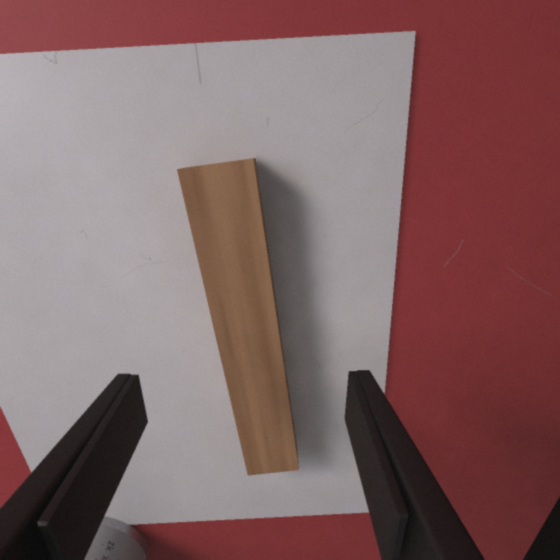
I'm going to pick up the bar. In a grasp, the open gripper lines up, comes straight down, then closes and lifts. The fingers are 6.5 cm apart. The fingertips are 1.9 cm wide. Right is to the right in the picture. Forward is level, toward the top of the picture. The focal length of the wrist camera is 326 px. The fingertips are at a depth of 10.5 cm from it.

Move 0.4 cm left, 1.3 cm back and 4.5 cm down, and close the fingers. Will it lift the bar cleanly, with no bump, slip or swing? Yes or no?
Yes

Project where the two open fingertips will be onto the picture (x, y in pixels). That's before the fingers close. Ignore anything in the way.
(174, 351) and (314, 349)
